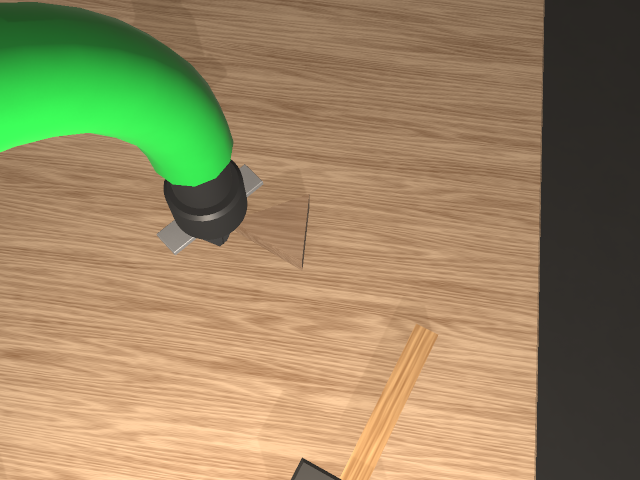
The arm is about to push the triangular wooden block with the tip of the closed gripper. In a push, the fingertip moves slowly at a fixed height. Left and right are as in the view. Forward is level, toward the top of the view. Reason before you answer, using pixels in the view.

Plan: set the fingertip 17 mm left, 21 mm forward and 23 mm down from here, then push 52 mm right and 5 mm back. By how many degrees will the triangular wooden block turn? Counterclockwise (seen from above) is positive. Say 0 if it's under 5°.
Center of mass: (281, 230)
Path: (208, 231) to (261, 236)
Looking along the push, its line passes 9 mm right of the center of mass.
The fingertip meets that side 63° from head-on, so it slides along it, and the force ends up left of the center of mass.
That turns it clockwise.
Answer: -15
